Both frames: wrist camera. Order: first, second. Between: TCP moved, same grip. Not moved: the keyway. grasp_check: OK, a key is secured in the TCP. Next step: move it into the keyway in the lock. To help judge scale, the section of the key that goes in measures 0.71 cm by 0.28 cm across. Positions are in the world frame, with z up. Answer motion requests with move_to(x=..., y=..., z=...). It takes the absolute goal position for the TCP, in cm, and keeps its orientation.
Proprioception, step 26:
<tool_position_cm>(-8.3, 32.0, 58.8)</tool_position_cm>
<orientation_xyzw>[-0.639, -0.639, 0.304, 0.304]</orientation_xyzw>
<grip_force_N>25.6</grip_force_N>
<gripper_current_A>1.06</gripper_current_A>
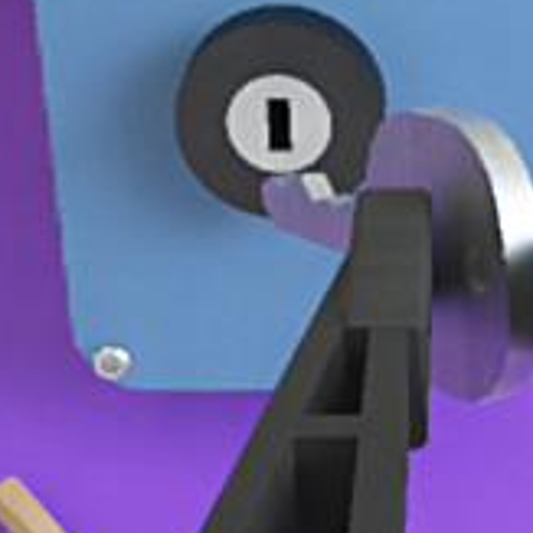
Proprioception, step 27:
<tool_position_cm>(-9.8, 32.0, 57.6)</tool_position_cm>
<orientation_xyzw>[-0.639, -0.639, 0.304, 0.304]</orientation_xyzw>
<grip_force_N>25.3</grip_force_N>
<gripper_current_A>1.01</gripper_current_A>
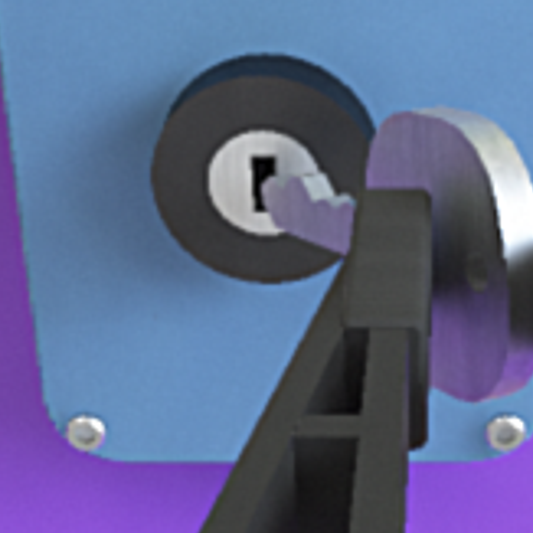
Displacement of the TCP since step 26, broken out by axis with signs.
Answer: (-1.5, 0.0, -1.2)
